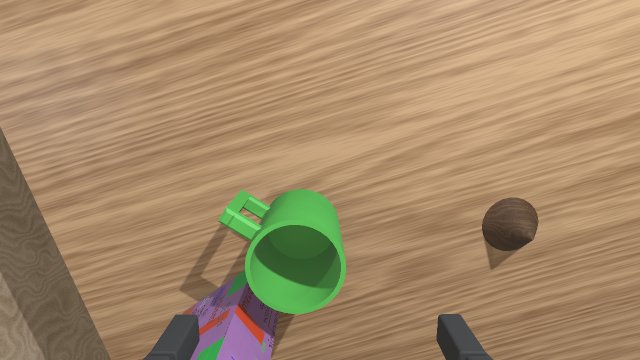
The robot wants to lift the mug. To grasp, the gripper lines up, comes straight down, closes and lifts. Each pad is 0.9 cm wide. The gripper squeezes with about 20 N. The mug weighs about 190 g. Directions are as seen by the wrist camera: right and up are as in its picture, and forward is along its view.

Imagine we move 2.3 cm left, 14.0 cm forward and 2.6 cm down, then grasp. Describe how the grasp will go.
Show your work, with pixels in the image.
Open fingertips: (229, 288) and (348, 288)
Their height above the table: 6.4 cm
Way in: clear.
The fingers overlap it by 2.5 cm from their tips.
They meet a corner or a slope.
That's too steep for friction to hold.
Answer: It slips out as the fingers close.
